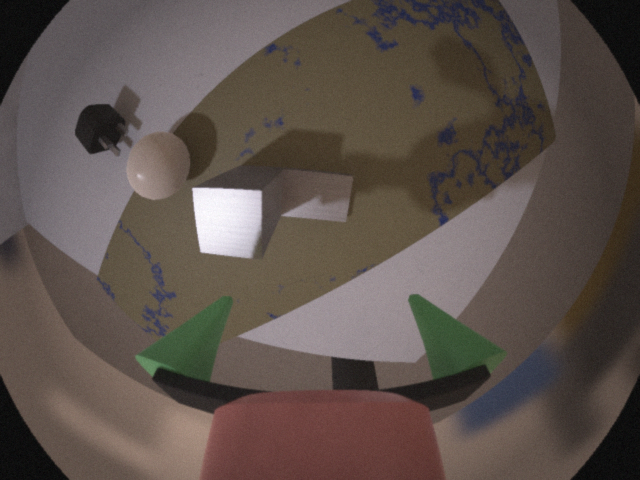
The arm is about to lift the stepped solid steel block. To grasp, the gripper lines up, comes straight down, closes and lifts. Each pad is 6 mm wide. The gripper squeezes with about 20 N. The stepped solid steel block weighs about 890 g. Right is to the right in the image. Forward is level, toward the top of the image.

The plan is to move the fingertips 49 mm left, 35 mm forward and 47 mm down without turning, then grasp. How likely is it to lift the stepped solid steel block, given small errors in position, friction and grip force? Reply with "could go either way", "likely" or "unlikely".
likely
